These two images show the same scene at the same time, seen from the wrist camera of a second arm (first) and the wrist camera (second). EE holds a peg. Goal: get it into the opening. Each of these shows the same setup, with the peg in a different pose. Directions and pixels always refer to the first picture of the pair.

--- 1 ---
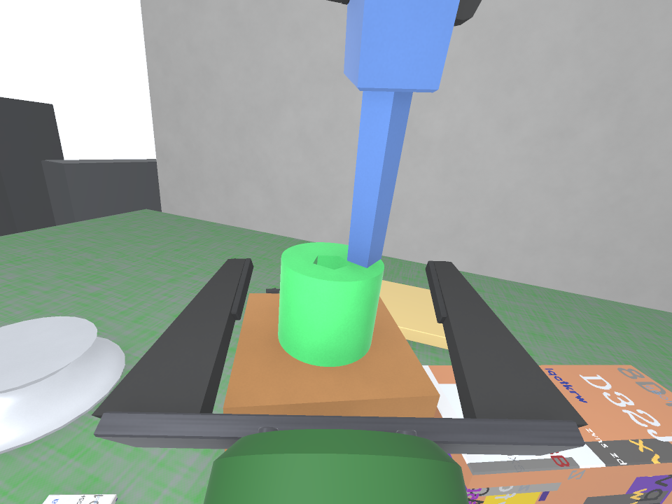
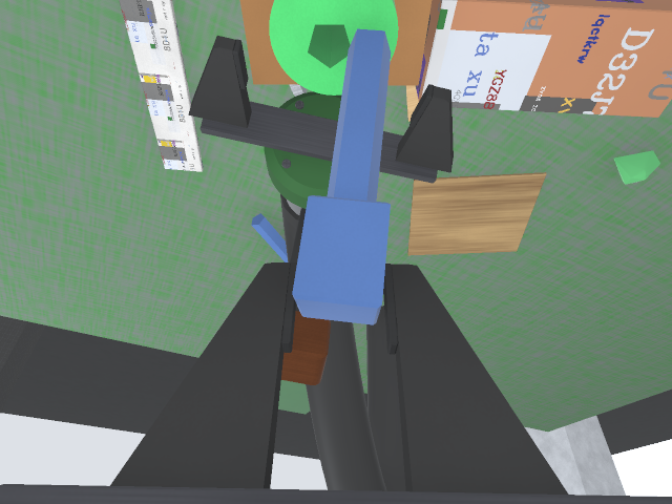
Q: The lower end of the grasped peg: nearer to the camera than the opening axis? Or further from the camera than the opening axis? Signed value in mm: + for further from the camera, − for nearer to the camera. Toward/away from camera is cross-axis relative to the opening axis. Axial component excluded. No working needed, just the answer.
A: 5.0
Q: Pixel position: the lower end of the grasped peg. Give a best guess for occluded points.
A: (363,255)

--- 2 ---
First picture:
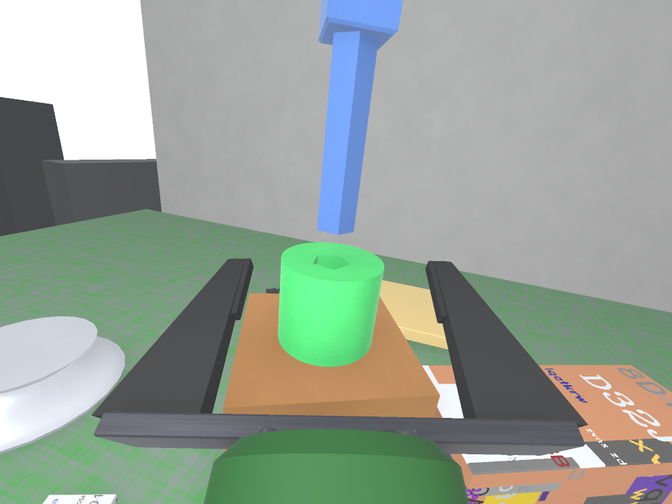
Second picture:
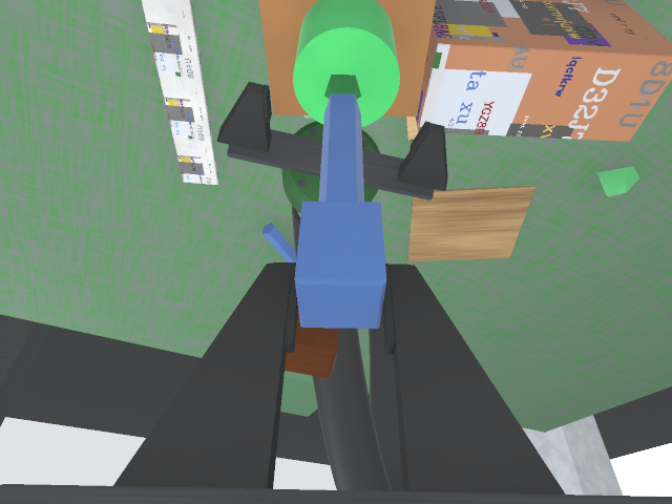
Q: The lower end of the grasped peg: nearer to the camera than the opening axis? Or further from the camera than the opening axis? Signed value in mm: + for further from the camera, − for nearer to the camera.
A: 0.0
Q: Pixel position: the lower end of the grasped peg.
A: (334,229)

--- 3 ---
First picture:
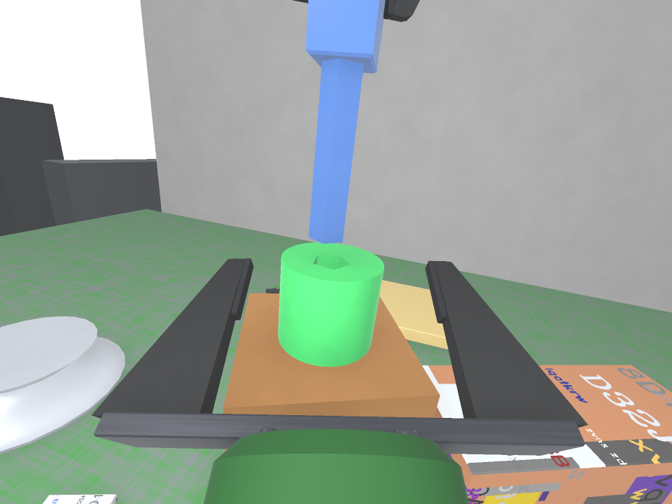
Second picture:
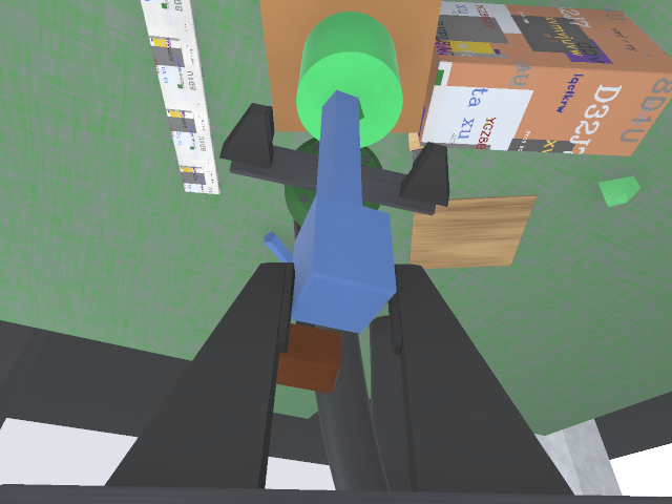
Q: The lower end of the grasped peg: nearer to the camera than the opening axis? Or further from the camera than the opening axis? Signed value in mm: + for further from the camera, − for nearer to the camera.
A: 7.0
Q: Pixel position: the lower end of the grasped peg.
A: (326,238)

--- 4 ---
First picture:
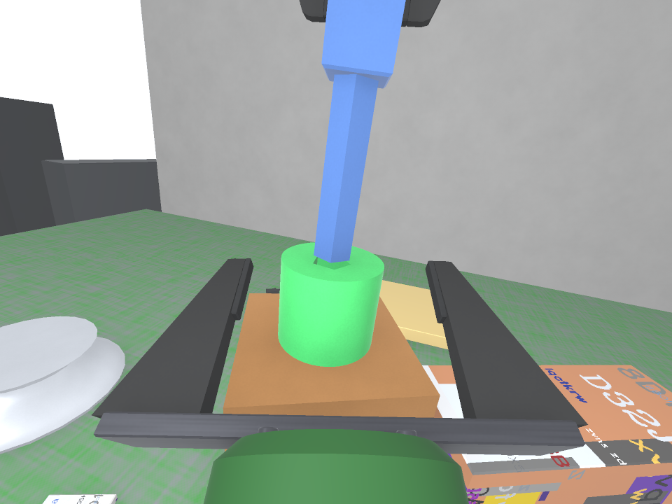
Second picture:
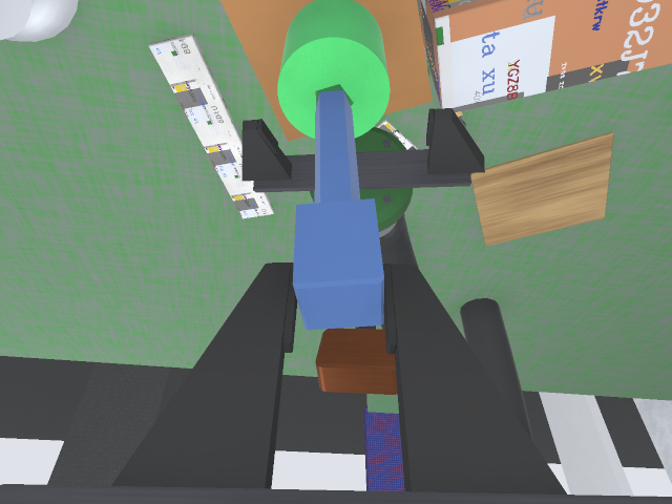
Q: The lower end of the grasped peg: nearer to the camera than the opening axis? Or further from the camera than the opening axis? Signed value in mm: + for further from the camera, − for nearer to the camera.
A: 0.1
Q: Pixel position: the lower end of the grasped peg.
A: (332,255)
